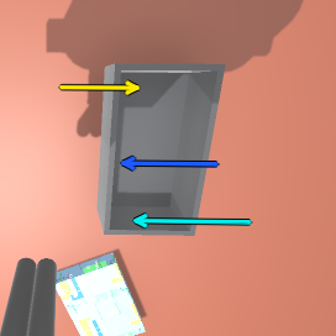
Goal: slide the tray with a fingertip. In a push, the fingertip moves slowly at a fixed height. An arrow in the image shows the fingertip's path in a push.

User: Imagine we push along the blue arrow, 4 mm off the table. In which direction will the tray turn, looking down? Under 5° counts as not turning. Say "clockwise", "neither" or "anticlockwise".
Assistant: clockwise
